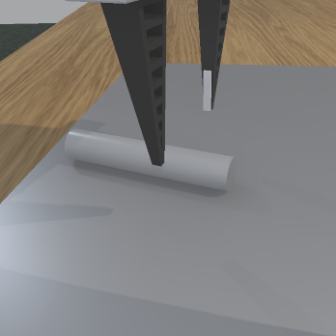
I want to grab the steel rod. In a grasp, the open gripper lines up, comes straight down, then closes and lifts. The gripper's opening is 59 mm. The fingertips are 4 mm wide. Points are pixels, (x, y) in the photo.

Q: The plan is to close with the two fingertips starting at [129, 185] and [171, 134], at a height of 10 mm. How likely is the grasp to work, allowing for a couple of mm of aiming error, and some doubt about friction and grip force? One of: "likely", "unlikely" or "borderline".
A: borderline
